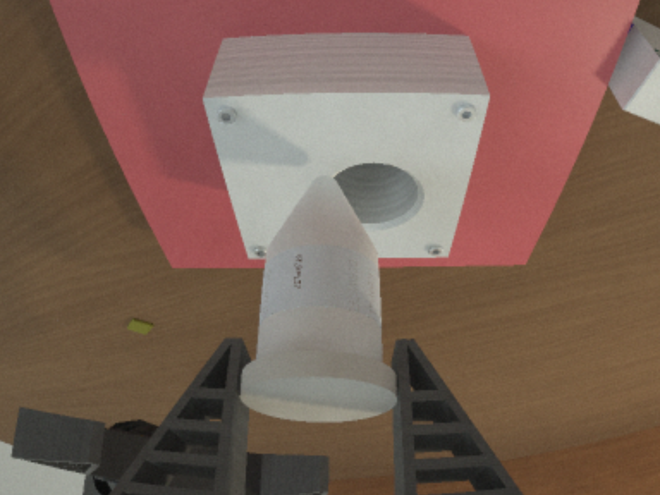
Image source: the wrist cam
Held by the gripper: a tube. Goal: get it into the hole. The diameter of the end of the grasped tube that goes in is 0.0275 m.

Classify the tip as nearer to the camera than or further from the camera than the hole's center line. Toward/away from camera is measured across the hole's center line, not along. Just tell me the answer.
nearer
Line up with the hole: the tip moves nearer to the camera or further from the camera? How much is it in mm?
further, 14.5 mm
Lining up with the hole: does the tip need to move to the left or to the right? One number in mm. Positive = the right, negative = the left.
13.7
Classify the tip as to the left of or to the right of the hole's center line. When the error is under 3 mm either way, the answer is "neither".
left
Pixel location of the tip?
(324, 184)
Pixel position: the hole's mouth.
(372, 199)
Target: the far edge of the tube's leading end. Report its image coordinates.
(325, 192)
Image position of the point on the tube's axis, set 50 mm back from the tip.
(319, 355)
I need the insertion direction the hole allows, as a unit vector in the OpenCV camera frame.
[0.00, -0.82, 0.58]
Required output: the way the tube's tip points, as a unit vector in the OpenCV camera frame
[0.00, -0.82, 0.58]
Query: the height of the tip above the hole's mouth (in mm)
6.5 mm
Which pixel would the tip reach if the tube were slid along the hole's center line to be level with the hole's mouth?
(325, 167)
